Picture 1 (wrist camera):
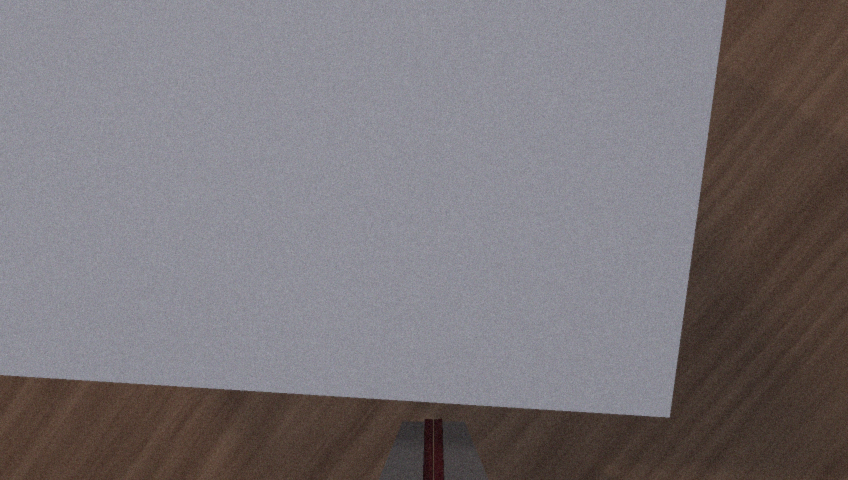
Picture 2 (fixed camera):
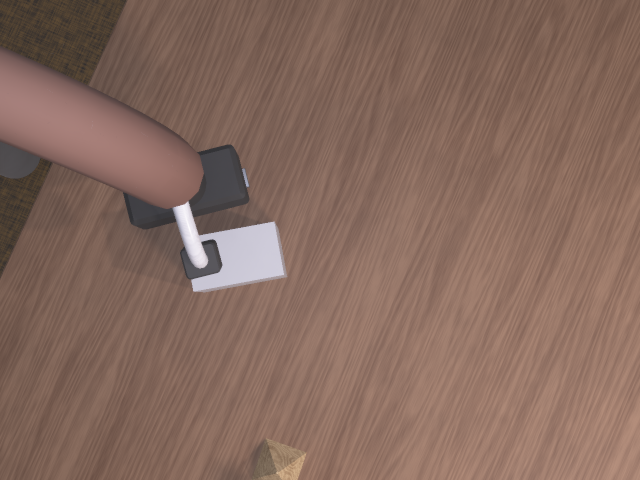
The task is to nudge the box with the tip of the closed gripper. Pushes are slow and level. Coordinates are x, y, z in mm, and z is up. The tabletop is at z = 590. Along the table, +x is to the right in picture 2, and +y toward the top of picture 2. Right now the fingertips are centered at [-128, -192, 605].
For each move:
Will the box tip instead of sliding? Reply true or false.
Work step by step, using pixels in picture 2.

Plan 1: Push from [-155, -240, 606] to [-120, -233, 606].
Center of mass: [238, 258]
Path: [177, 249] to [211, 243]
The push is 16 mm up, and the edge of the base is 47 mm past the center of mass.
Tipping takes table friction over about 2.9, and most tables have less.
Answer: false
